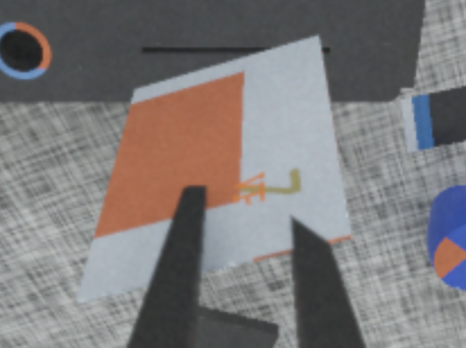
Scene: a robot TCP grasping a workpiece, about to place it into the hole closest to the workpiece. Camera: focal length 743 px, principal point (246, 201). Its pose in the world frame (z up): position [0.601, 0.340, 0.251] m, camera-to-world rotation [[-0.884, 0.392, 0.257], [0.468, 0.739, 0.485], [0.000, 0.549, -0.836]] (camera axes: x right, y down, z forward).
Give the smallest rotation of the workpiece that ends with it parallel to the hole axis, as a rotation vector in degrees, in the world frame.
[3, -2, 0]
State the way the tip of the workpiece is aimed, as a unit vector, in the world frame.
[-0.04, -0.04, -1.00]
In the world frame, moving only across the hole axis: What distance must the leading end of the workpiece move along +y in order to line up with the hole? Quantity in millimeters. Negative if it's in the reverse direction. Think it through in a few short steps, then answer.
Move right ≈ 2.7 mm, along [-0.86, 0.52, 0.00]
Move farther from the camera ≈ 0.1 mm, along [0.52, 0.86, 0.00]
y: 2.7 × 0.52 + 0.1 × 0.86 = 1.5 mm
Answer: +1.5
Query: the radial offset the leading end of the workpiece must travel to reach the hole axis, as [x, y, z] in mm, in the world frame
[-2.3, 1.5, 0.0]
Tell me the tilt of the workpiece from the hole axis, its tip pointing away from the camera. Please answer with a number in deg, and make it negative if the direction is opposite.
-3
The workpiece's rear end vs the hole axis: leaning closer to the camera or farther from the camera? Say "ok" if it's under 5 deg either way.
ok
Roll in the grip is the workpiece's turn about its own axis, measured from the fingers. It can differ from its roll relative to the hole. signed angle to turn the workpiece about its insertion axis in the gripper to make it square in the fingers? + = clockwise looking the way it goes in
+18°
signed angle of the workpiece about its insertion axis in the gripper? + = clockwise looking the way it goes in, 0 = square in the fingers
-18°
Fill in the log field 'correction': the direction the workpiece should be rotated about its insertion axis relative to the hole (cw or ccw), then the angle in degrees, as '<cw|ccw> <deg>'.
cw 18
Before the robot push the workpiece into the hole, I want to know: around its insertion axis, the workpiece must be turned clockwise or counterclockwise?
Clockwise
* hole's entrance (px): (235, 51)
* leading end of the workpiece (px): (225, 64)
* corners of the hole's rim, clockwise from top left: (142, 48), (328, 48), (327, 54), (142, 54)
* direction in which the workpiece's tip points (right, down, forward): [0.01, -0.59, 0.80]
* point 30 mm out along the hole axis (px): (233, 95)
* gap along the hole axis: 10.1 mm
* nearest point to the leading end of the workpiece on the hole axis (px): (234, 64)
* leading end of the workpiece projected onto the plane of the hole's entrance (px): (225, 50)
